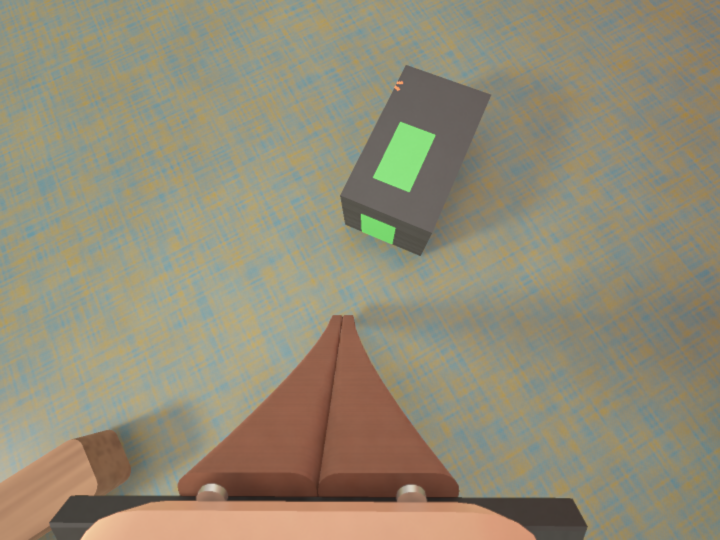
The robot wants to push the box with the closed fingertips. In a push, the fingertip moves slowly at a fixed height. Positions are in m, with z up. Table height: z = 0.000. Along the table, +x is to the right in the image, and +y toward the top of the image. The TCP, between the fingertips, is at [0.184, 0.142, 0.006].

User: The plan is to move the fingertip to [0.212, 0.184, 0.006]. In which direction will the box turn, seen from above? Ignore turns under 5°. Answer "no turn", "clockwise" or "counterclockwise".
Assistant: counterclockwise

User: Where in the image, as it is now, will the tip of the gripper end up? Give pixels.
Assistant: [411, 221]

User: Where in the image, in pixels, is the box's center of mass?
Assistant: [413, 163]
